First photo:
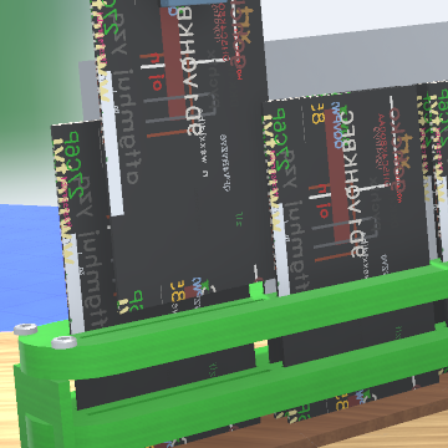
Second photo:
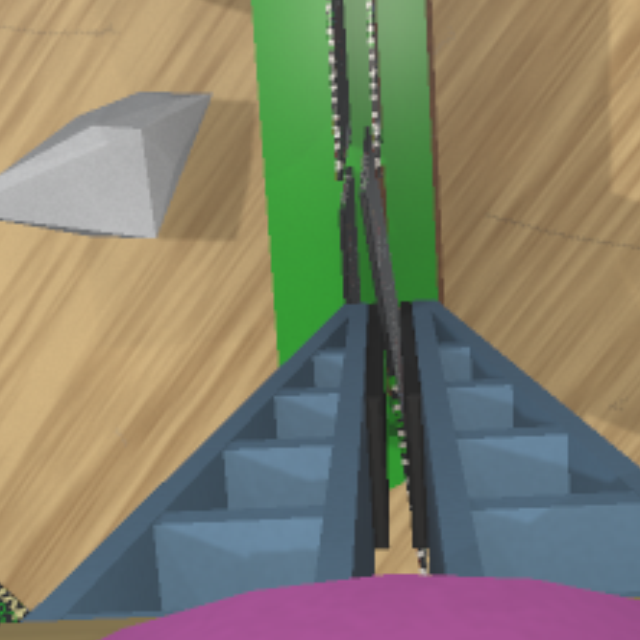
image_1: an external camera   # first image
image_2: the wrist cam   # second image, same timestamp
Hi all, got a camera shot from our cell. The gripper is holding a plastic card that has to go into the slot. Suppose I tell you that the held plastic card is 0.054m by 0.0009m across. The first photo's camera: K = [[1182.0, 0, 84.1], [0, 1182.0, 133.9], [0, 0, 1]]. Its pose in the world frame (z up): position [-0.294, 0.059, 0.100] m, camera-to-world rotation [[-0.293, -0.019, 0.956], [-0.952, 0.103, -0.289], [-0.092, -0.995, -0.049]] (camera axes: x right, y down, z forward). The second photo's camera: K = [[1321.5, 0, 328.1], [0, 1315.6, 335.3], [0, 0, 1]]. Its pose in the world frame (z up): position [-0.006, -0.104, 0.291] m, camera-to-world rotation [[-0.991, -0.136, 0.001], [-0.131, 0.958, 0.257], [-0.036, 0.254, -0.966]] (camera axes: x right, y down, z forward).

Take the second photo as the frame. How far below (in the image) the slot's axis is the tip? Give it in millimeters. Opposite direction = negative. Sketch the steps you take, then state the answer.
Tip at [389, 265], slot at [386, 304]
Gap along the axis ≈ 4.6 mm
Pushed straight in, it lands at [389, 261]
Its miss has a component of 42.9 px toward the top of the picture
Scale that way ≈ 4.97 px/mm
Offset = 42.9 / 4.97 = 8.6 mm
Answer: -8.6
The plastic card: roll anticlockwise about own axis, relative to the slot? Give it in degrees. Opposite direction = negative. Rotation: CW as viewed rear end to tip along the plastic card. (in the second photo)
6
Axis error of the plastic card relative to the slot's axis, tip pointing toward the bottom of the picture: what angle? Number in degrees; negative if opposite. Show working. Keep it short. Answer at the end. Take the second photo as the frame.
Tip at [389, 265]
50 mm back along its center line: [392, 330]
If it were straight, that would be at [392, 331]
The difference has a component of 0.4 px toward the top of the picture
At about 6.22 px/mm, that's 0.4 / 6.22 = 0.1 mm
Its rear end leans asin(0.1 / 50) = 0° that way
Answer: 0
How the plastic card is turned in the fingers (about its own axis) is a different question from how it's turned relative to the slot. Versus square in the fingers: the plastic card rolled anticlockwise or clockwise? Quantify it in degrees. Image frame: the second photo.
6° anticlockwise
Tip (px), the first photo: [204, 294]
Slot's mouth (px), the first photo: [176, 317]
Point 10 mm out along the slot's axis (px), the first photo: [172, 278]
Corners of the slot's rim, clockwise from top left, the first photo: [80, 336], [260, 299], [264, 300], [84, 338]
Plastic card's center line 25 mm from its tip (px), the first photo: [196, 196]
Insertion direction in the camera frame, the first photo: [0.09, 0.99, 0.05]
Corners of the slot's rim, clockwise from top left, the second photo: [374, 168], [384, 167], [398, 433], [389, 433]
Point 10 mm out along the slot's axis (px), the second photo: [387, 316]
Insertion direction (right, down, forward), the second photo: [0.04, -0.25, 0.97]
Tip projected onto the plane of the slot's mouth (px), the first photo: [206, 312]
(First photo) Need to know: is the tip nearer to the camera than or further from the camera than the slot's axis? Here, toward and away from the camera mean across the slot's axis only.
Further
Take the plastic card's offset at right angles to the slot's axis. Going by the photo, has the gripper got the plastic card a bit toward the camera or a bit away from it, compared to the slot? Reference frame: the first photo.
A bit away from the camera, 3.8 mm.
